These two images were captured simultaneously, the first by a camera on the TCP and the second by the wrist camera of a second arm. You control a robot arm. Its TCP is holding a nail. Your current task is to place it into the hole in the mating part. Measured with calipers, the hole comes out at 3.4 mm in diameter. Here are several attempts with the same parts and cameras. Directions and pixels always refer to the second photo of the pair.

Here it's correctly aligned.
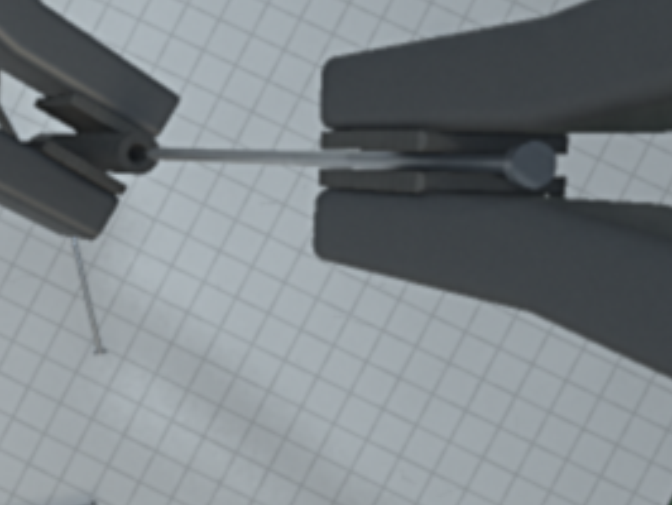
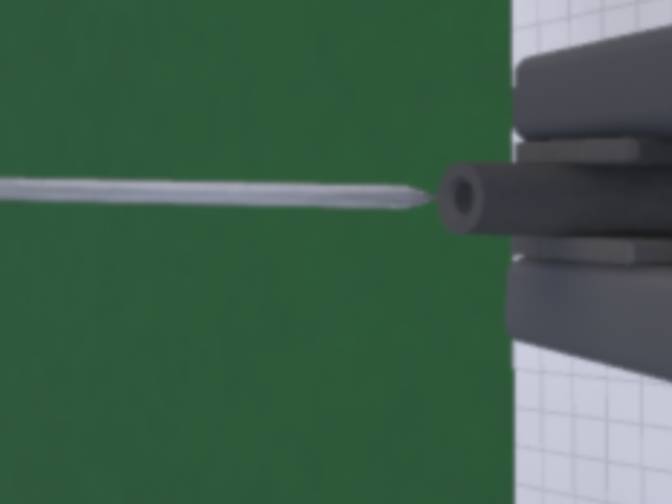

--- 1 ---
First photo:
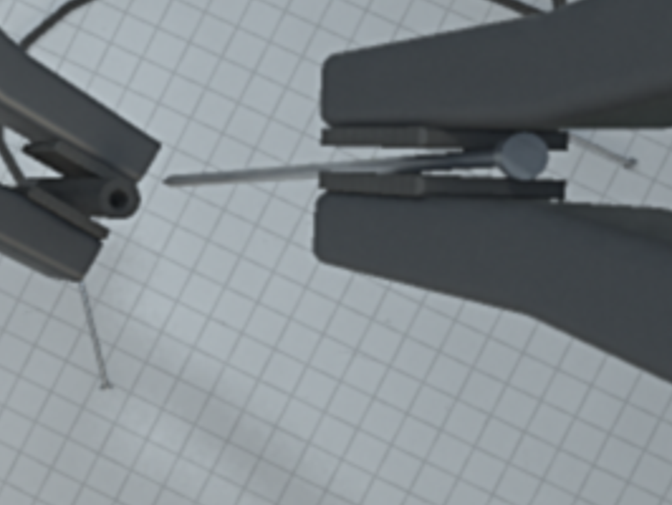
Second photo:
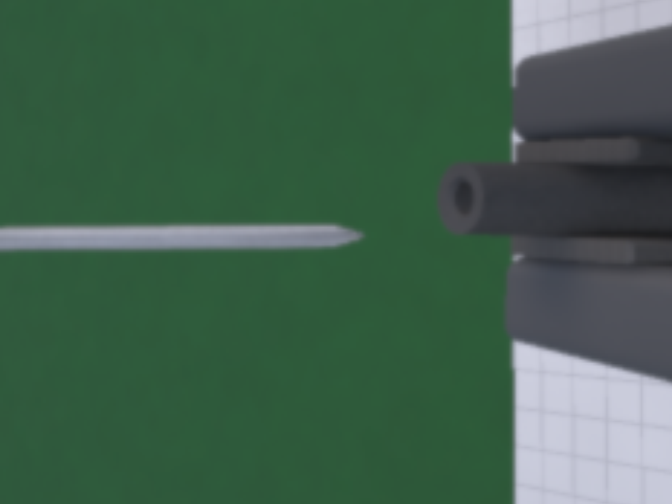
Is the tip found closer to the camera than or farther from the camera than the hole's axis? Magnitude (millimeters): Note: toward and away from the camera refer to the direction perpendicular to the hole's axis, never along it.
farther, 1 mm
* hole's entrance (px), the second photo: (459, 198)

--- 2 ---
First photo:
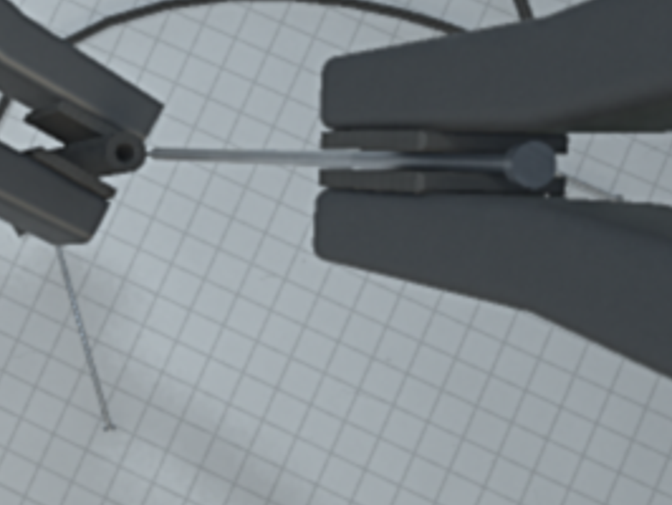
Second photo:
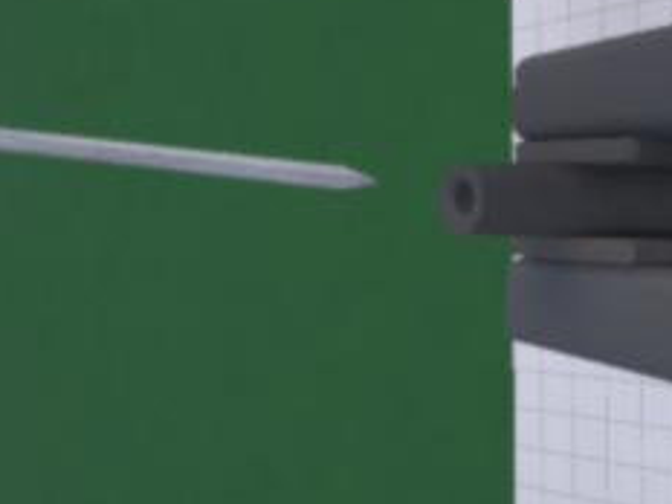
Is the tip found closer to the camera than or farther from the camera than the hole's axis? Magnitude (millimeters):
0 mm
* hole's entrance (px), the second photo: (459, 198)

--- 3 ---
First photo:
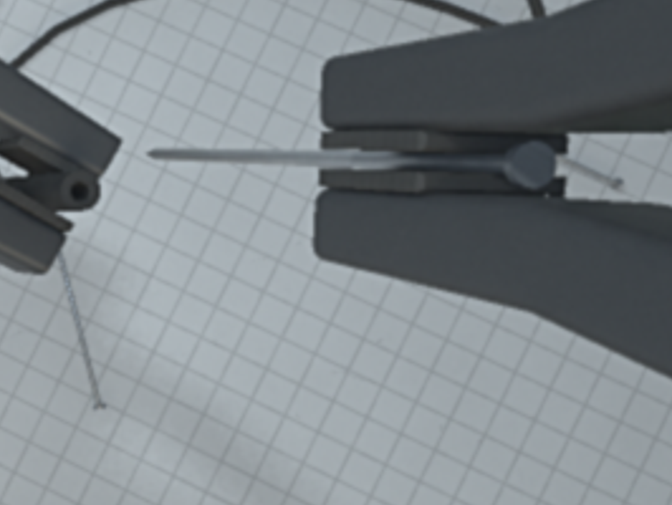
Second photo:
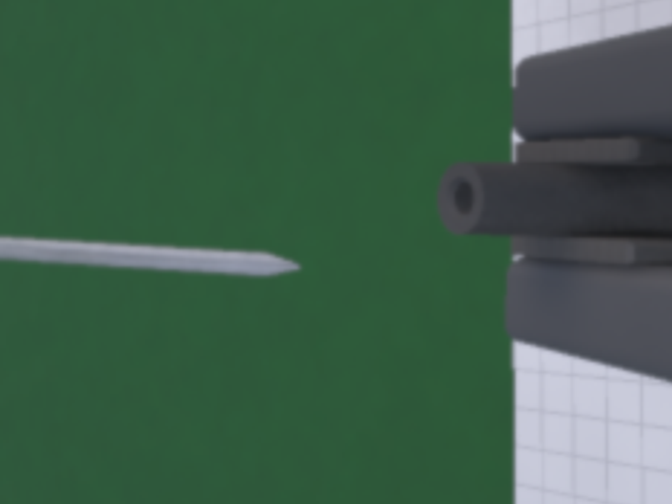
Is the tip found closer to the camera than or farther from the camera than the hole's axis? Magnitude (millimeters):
farther, 1 mm
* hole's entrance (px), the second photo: (459, 198)

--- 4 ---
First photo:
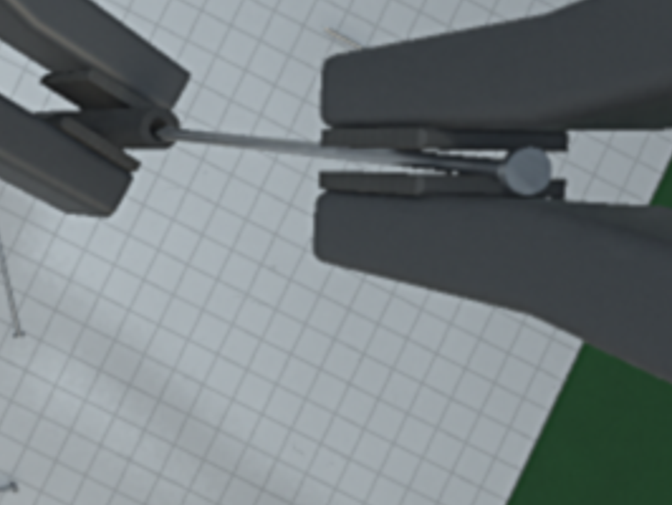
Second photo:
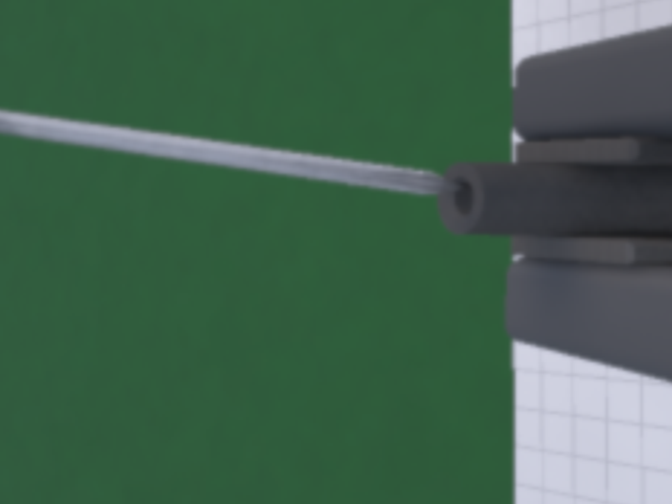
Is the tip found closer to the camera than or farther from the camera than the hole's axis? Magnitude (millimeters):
0 mm
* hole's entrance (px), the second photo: (459, 198)

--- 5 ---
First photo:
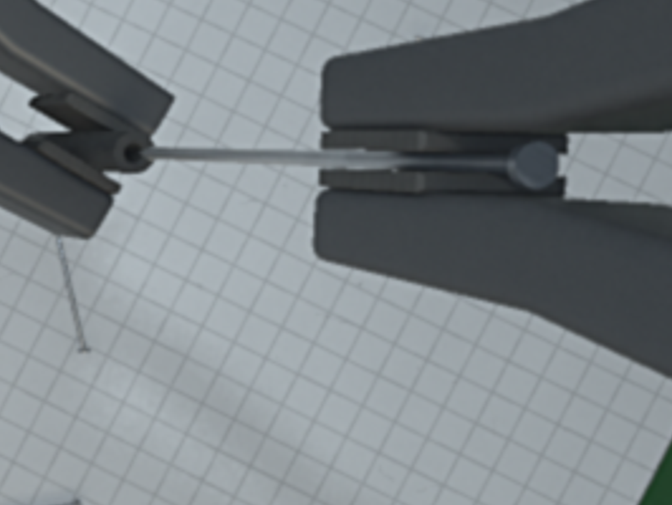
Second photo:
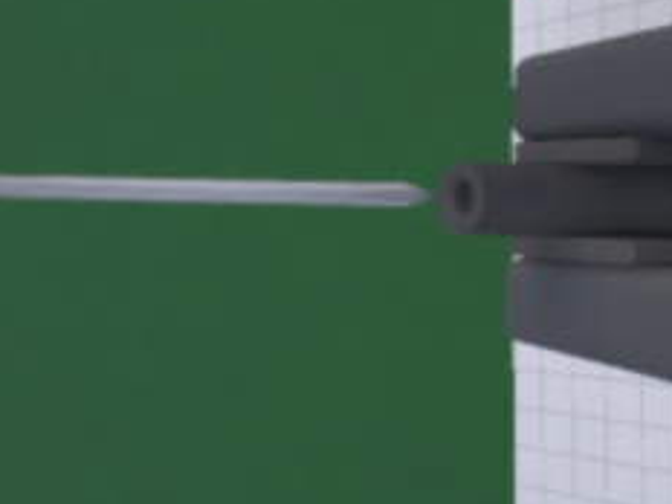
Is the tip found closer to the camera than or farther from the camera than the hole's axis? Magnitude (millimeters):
0 mm
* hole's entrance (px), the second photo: (459, 198)
